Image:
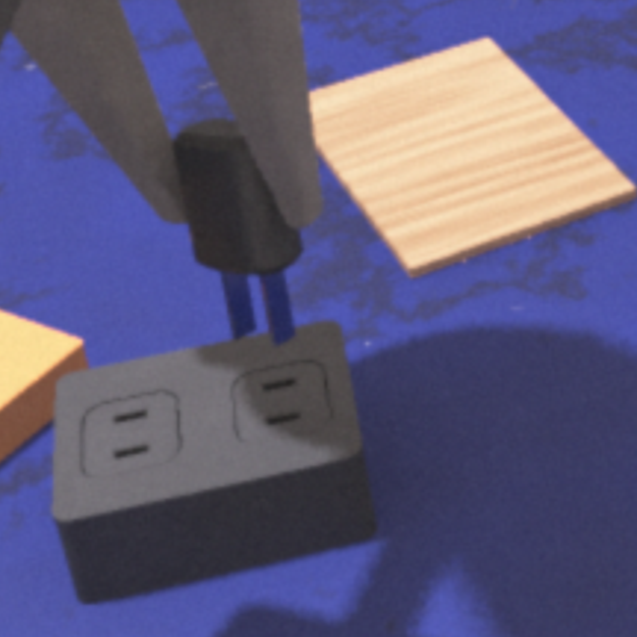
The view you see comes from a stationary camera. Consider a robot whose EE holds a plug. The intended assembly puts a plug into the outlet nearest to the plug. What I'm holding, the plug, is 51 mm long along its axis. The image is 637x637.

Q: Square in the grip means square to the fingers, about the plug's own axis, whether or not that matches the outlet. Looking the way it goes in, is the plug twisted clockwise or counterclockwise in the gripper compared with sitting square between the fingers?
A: It's twisted clockwise in the gripper.
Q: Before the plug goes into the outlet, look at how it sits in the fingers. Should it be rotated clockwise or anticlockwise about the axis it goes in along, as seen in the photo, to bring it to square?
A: It should be rotated anticlockwise.
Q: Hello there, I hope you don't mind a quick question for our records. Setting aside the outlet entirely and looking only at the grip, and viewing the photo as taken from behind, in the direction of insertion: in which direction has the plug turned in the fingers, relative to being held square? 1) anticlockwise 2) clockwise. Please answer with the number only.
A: 2
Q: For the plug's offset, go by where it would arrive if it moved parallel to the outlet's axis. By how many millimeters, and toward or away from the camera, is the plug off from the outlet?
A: 3.3 mm away from the camera.
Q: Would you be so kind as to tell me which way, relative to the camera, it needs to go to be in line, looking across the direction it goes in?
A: Toward the camera
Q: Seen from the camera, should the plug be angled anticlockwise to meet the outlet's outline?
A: No
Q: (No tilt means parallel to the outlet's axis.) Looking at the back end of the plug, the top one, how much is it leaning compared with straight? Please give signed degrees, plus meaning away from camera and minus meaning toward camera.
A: +16°
